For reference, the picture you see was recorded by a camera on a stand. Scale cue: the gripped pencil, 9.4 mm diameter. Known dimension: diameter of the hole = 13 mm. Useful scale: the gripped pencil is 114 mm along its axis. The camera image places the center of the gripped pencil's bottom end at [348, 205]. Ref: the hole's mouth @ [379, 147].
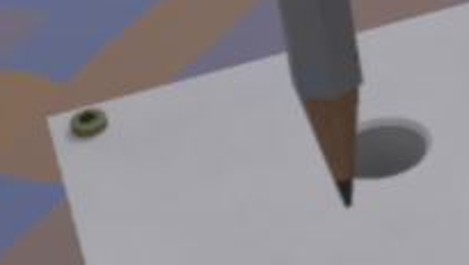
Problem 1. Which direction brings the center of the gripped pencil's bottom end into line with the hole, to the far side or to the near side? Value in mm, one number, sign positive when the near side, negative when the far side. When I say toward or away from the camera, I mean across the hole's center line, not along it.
-38

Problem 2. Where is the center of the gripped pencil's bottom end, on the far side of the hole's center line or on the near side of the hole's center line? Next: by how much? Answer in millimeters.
Near side, 38 mm

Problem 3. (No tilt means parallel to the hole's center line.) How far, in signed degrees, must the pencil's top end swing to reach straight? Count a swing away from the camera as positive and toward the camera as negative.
-8°

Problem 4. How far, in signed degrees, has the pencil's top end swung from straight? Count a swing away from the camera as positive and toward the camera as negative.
+8°

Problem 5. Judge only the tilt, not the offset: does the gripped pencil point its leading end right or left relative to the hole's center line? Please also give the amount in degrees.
Left, 2 deg

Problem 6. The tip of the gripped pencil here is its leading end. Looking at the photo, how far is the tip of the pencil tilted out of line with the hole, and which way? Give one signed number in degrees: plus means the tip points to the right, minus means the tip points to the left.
-2°

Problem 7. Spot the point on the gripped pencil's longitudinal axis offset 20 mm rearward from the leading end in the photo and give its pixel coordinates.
[323, 59]

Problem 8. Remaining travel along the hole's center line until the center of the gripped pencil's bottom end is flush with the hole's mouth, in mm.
19 mm
